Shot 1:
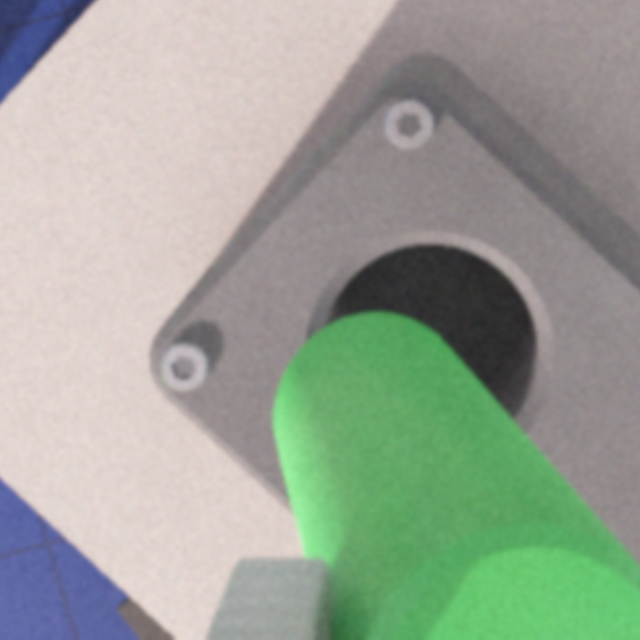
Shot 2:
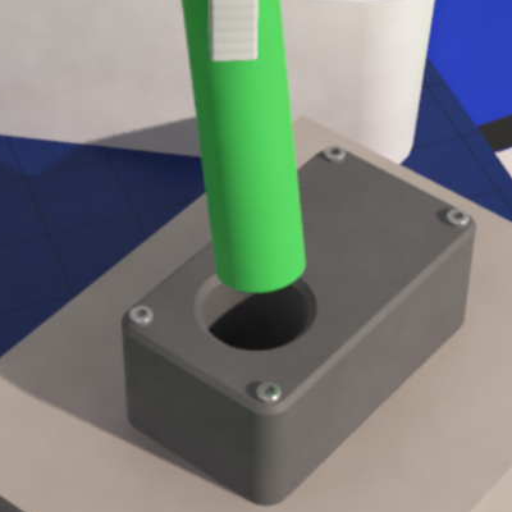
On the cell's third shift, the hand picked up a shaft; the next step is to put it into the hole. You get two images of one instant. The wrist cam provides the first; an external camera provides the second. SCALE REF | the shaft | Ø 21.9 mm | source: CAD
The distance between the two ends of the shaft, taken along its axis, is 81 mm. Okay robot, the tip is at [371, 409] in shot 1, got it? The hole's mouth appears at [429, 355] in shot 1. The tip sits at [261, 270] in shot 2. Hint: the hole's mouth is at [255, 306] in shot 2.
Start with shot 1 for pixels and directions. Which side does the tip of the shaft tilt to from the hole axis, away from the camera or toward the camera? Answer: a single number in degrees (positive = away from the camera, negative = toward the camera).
8
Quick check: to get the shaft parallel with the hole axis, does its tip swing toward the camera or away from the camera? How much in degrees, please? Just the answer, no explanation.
8° toward
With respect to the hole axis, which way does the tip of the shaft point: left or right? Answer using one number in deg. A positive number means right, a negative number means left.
-10
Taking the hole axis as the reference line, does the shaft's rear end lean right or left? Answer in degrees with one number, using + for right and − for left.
10
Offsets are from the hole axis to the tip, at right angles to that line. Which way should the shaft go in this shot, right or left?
It should go right.
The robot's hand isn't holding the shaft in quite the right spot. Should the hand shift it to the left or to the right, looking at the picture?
It should shift it to the right.
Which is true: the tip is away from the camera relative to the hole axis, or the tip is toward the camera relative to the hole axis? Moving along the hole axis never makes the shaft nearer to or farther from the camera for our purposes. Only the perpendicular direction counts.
Away
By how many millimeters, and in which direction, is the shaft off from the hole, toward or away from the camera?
1.9 mm away from the camera
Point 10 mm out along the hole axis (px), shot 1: [425, 380]
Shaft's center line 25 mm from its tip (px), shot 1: [402, 468]
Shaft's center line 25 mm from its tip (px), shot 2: [251, 182]
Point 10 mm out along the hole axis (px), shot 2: [255, 278]
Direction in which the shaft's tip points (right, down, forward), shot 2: [0.10, 0.82, 0.56]
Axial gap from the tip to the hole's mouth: 18.1 mm
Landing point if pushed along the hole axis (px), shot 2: [260, 322]
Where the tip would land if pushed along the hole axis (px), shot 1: [383, 361]
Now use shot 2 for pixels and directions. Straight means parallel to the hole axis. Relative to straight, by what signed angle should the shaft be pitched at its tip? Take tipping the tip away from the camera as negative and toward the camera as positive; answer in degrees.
-11°
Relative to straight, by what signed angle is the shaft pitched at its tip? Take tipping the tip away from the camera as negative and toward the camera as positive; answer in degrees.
+11°
